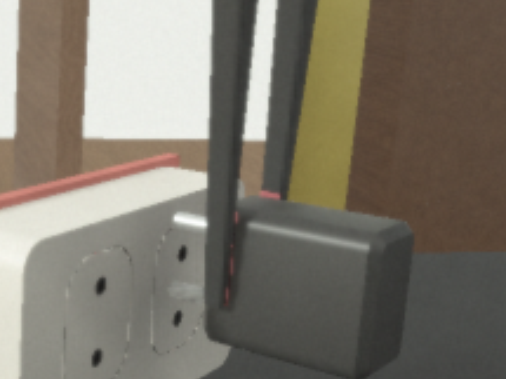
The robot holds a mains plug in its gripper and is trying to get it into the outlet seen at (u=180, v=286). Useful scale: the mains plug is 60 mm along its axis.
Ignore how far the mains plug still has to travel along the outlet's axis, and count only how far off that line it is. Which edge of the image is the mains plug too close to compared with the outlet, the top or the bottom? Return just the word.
top
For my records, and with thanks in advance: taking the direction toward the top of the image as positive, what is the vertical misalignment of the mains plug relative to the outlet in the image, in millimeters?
+8.2 mm
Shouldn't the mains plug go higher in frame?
No
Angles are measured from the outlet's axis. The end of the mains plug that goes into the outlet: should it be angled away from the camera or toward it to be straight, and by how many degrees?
Toward the camera, 4°
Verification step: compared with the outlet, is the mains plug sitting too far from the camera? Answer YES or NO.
NO
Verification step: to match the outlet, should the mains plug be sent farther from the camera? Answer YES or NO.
YES
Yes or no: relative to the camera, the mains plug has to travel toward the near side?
No
